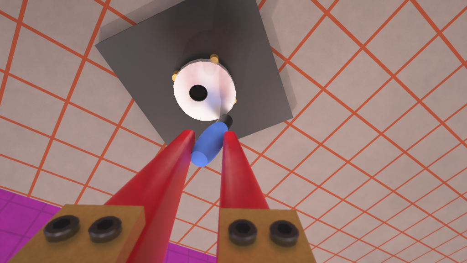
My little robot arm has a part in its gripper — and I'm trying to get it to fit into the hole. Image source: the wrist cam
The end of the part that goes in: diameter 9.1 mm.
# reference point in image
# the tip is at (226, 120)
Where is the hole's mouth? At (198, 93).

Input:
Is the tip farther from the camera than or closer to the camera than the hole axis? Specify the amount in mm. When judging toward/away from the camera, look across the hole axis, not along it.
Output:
farther, 18 mm

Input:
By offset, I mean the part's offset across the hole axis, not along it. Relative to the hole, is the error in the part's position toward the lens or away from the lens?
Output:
Away from the lens

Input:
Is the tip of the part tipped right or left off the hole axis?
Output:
right

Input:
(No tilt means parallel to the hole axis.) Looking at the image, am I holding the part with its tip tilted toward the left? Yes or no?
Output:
No
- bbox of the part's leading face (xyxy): [219, 114, 232, 126]
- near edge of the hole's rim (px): (198, 85)
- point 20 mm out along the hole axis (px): (196, 108)
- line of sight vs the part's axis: 33°
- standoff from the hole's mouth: 2 mm
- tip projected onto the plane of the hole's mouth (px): (226, 118)
